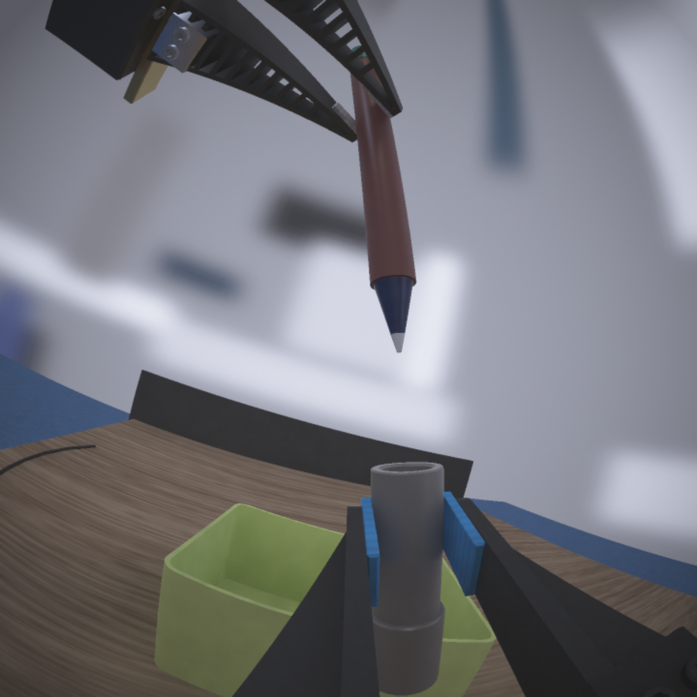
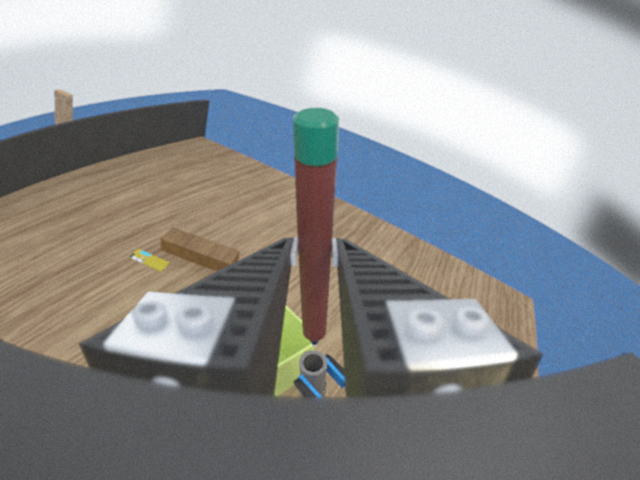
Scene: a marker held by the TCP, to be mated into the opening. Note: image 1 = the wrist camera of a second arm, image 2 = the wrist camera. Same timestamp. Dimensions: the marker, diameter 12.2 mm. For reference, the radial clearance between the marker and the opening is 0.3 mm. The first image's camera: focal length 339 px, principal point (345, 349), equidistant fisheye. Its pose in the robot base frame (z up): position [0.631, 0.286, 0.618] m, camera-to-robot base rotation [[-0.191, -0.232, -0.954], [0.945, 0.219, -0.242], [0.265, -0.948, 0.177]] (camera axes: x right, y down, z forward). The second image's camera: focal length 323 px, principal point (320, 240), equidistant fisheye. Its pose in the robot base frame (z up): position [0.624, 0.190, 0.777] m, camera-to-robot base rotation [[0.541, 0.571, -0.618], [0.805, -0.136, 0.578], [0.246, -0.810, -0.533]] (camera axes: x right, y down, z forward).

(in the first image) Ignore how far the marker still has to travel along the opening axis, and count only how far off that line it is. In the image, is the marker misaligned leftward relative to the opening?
Yes

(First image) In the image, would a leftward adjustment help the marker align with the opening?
No

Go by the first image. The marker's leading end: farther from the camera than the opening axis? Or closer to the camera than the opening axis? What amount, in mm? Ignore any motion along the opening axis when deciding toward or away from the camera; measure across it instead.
Closer, 2 mm

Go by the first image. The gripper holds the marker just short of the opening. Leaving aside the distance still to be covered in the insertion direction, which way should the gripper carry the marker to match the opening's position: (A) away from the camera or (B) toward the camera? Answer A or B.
A

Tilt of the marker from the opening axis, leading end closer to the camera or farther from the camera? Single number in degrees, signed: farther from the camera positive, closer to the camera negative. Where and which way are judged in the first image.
1

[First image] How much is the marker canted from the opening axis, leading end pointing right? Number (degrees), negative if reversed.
1
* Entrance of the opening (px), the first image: (407, 467)
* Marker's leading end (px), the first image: (399, 352)
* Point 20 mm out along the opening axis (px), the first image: (404, 386)
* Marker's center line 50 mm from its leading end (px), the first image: (382, 186)
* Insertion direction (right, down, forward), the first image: [0.02, 0.98, -0.20]
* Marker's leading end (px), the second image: (314, 345)
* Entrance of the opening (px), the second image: (313, 362)
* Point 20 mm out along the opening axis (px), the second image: (313, 348)
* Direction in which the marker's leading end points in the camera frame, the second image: [-0.02, 0.70, 0.72]
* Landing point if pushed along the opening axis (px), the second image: (313, 365)
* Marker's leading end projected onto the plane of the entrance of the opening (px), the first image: (403, 468)

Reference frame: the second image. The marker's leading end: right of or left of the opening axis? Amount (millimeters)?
0 mm
